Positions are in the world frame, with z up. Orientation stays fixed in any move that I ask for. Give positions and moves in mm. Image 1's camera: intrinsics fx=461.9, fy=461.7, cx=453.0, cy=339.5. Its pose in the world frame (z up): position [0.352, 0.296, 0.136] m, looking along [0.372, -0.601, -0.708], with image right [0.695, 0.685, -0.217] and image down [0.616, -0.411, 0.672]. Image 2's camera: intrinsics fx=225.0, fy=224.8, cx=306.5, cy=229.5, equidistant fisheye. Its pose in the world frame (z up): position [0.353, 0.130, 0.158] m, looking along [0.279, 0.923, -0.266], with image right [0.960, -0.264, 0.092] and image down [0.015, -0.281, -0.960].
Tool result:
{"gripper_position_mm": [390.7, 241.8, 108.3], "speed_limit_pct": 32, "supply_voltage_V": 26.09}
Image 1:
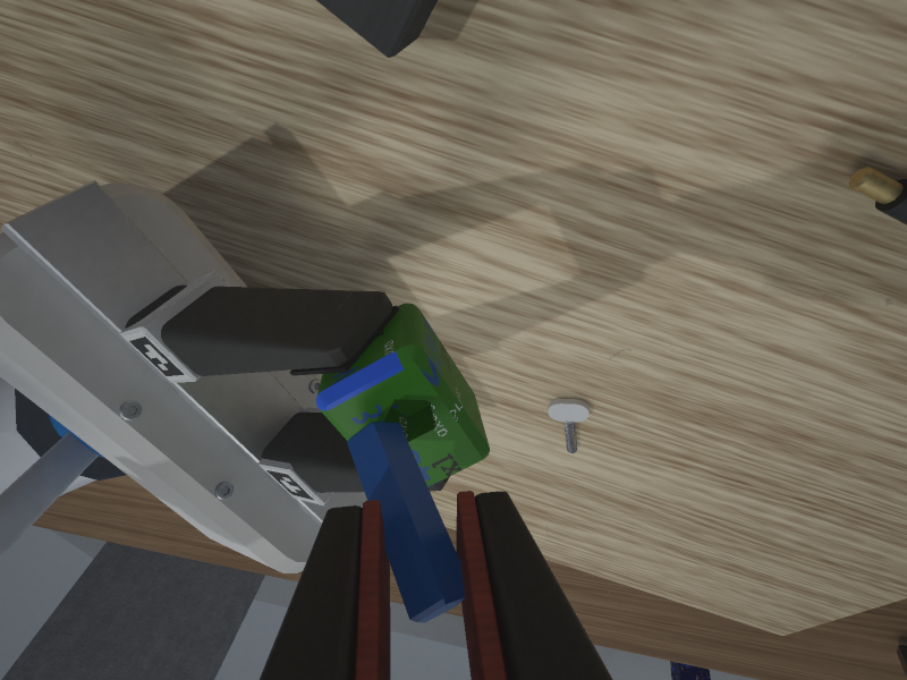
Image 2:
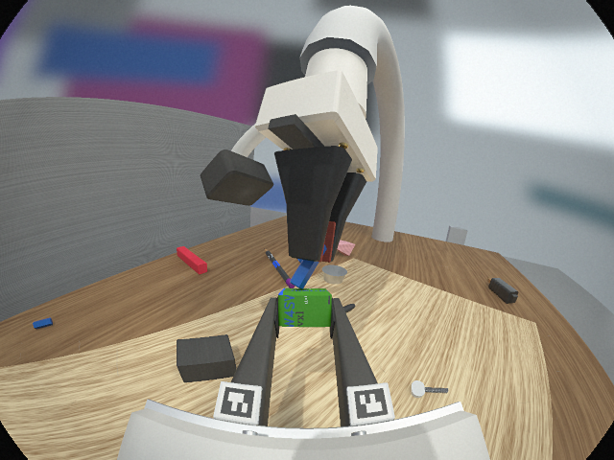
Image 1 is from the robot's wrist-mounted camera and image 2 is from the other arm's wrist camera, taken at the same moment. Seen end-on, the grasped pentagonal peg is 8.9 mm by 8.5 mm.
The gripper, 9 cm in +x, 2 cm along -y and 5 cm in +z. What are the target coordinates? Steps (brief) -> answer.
Now at [390.7, 241.8, 108.3]
Move by [90.0, -20.0, 50.0]
x: 390.7 + 90.0 = 480.7
y: 241.8 - 20.0 = 221.8
z: 108.3 + 50.0 = 158.3
So: [480.7, 221.8, 158.3]
